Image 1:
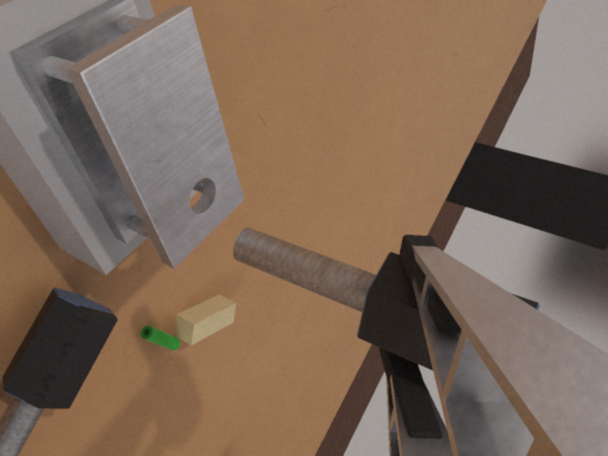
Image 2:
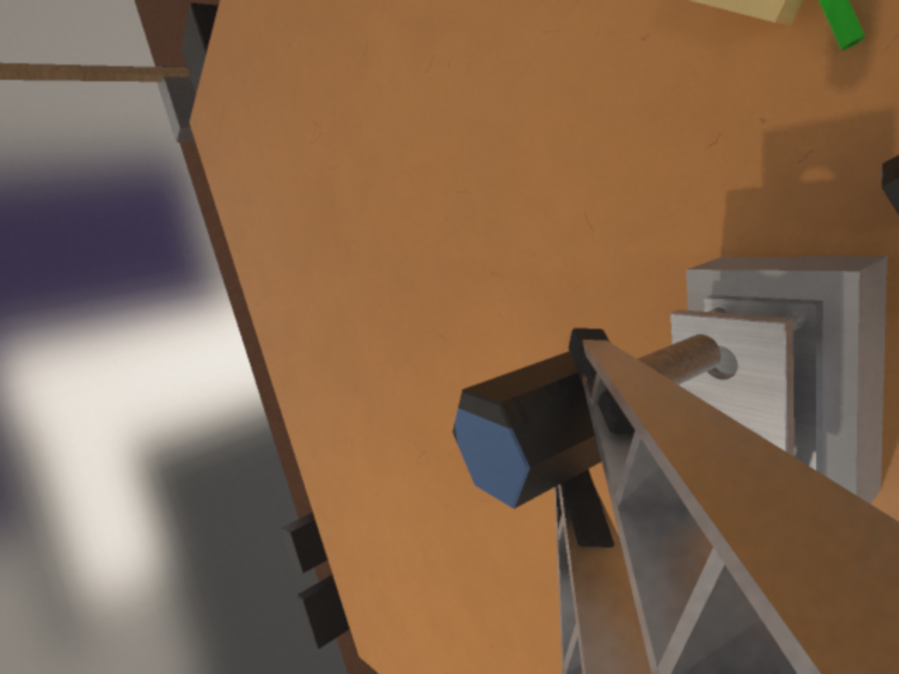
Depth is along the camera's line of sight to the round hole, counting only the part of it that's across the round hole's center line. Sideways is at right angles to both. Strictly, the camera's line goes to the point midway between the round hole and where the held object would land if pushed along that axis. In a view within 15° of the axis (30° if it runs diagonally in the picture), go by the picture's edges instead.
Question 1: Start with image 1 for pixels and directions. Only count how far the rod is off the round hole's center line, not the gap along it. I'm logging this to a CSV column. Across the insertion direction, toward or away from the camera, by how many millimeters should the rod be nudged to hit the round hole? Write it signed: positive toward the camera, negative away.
5.4
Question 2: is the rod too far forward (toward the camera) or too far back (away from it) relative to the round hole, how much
too far back, 5.4 mm
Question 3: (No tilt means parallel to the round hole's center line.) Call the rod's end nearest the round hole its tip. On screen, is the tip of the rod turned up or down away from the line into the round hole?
down
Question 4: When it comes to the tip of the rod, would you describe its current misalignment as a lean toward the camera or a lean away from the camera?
Toward
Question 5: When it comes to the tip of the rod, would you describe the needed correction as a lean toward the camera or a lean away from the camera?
Away
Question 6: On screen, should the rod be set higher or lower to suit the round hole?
higher
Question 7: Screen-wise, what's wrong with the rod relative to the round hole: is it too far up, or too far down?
It's too far down on the screen.
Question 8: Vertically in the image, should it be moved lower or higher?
Higher
